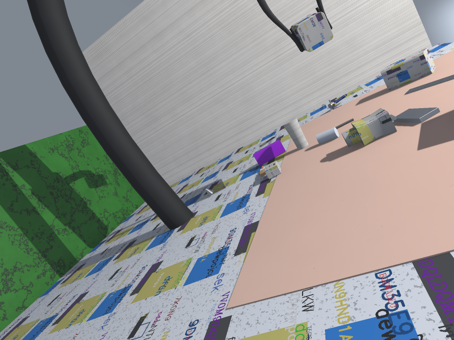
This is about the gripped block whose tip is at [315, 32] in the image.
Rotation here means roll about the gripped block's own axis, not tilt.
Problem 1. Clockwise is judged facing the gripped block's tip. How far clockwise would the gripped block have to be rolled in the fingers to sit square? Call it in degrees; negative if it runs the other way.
-6

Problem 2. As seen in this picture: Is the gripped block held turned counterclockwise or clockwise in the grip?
Clockwise

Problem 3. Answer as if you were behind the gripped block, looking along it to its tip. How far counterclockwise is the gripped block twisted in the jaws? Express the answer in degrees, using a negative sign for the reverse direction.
6

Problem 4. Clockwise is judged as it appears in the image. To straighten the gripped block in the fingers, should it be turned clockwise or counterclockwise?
Counterclockwise
